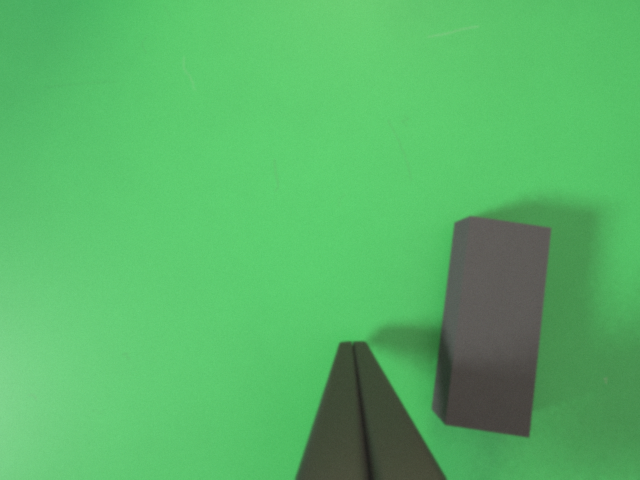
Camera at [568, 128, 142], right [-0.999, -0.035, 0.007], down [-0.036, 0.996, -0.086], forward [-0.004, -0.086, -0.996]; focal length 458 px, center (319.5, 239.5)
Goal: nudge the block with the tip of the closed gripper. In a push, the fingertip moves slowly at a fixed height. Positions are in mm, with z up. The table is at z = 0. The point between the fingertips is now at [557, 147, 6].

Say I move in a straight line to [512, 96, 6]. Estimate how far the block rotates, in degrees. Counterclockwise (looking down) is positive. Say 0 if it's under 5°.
-24

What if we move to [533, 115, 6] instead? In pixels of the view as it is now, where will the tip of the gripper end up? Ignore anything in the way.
[434, 242]
